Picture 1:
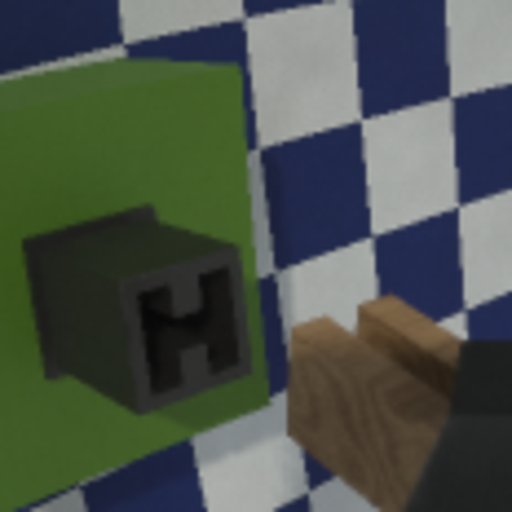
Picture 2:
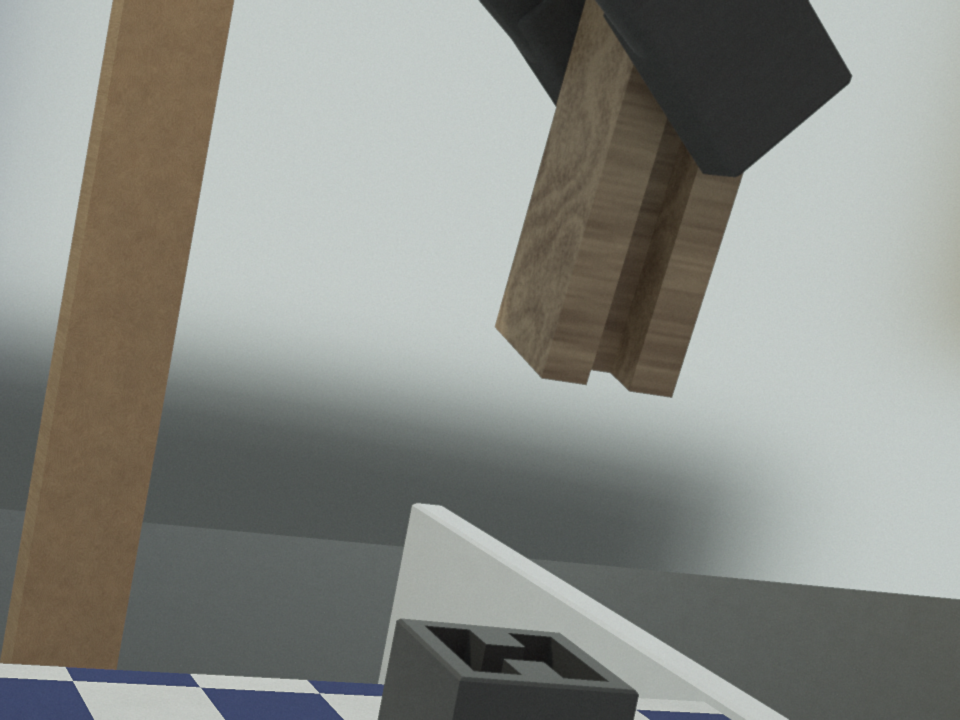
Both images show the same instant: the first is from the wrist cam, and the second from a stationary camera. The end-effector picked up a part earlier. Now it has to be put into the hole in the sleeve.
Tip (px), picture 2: (581, 361)
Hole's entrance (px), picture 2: (514, 653)
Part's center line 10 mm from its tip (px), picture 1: (384, 397)
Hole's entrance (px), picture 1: (190, 330)
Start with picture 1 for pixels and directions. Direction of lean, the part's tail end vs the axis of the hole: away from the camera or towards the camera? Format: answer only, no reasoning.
Away
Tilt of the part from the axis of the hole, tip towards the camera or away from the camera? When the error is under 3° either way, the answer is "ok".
Towards
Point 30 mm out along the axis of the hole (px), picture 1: (300, 377)
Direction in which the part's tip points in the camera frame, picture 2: [-0.26, 0.92, 0.29]
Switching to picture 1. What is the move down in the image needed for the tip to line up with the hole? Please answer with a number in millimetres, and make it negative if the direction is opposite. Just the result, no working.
3.8
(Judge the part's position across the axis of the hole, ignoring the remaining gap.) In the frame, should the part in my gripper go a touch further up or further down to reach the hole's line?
down
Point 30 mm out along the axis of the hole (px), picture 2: (562, 409)
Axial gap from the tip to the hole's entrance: 35.7 mm
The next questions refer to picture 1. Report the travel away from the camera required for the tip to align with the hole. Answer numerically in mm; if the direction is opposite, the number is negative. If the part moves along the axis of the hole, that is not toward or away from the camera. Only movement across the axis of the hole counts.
-0.4
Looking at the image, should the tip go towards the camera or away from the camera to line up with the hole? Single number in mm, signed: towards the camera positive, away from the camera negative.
0.4
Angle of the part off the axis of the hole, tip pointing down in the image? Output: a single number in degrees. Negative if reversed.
-11
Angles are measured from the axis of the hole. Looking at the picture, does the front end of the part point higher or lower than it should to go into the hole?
higher
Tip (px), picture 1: (338, 363)
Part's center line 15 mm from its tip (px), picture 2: (616, 244)
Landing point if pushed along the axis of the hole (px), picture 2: (524, 647)
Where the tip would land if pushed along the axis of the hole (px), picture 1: (201, 309)
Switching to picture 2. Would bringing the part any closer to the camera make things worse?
No
